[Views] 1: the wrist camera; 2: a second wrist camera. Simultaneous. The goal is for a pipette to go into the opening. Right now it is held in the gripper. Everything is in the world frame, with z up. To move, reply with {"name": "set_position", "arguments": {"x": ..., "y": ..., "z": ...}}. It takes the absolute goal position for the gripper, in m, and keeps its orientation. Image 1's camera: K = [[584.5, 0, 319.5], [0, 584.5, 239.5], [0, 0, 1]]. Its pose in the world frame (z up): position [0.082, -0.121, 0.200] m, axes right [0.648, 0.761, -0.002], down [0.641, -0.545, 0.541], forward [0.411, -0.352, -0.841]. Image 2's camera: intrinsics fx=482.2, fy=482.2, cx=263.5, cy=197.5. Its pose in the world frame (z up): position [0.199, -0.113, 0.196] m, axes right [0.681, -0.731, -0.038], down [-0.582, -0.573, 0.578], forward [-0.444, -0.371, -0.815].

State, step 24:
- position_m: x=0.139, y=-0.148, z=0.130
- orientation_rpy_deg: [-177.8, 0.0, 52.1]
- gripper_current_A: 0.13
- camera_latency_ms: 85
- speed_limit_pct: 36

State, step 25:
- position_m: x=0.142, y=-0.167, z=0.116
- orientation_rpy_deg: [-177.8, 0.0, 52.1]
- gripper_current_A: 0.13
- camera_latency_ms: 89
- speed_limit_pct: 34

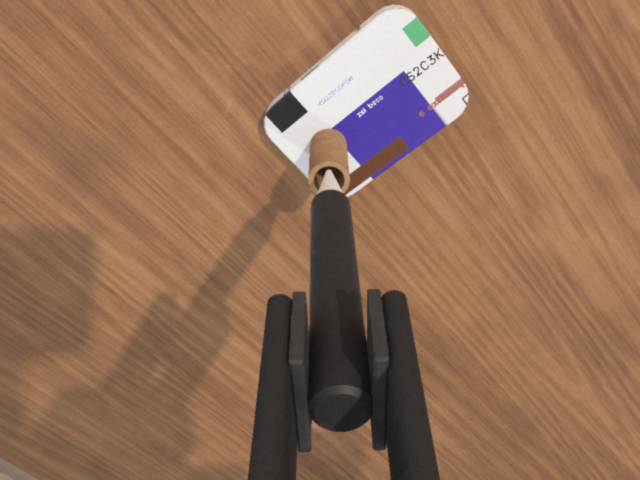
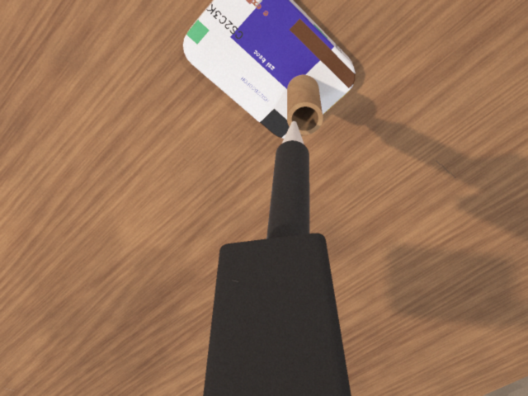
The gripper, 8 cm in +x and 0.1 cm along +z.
{"name": "set_position", "arguments": {"x": 0.222, "y": -0.167, "z": 0.117}}
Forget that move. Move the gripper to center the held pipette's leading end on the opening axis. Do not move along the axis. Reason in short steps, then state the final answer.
Now at x=0.142, y=-0.167, z=0.116
Move by x=0.003, y=-0.003, z=0.000
x: 0.142 + 0.003 = 0.145
y: -0.167 - 0.003 = -0.170
z: 0.116 + 0.000 = 0.116
Final answer: {"name": "set_position", "arguments": {"x": 0.145, "y": -0.170, "z": 0.116}}
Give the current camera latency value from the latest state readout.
89 ms
